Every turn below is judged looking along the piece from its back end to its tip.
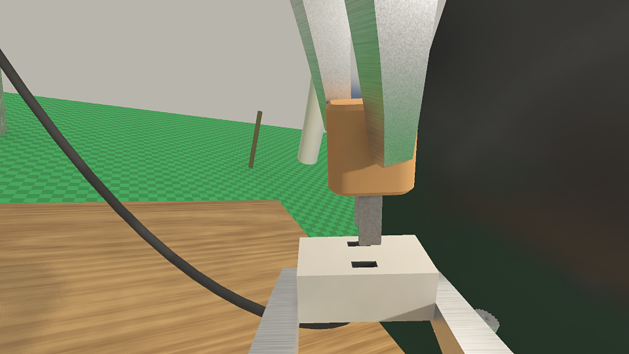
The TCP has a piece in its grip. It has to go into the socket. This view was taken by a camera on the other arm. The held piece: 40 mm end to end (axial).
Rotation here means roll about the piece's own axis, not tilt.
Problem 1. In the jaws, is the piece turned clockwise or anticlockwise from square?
clockwise
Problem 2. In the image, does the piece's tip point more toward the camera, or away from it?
away
